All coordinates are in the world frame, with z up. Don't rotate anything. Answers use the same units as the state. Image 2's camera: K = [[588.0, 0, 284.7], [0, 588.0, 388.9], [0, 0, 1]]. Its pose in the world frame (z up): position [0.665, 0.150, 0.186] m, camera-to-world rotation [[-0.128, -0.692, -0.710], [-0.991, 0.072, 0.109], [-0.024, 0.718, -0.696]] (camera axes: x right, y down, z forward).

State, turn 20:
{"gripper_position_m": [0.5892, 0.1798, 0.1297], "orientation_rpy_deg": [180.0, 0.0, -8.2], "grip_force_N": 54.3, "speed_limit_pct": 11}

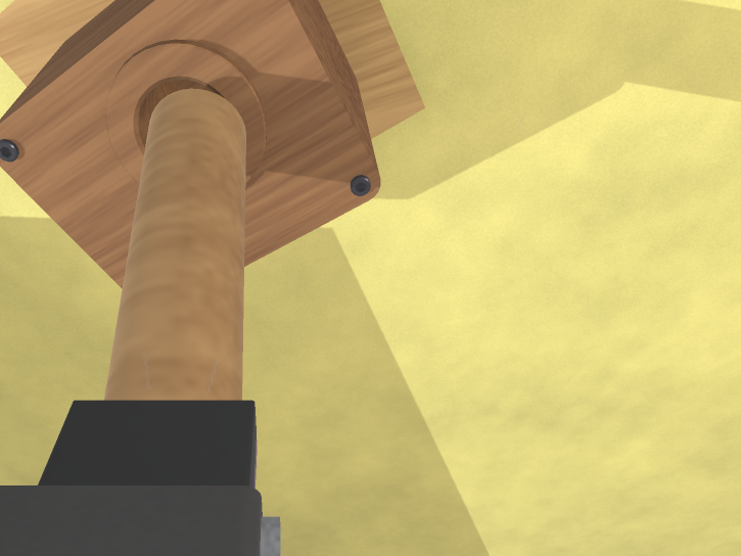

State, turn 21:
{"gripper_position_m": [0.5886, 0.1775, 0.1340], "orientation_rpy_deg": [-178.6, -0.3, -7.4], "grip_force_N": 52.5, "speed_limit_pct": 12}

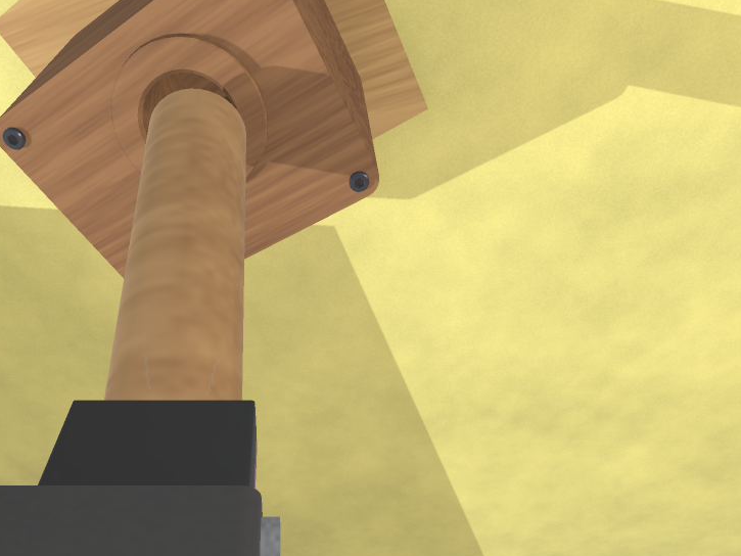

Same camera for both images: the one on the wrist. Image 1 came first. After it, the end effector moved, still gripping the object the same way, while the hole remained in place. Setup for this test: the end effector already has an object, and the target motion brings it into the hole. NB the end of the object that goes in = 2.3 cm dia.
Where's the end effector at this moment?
[0.5886, 0.1775, 0.1340]
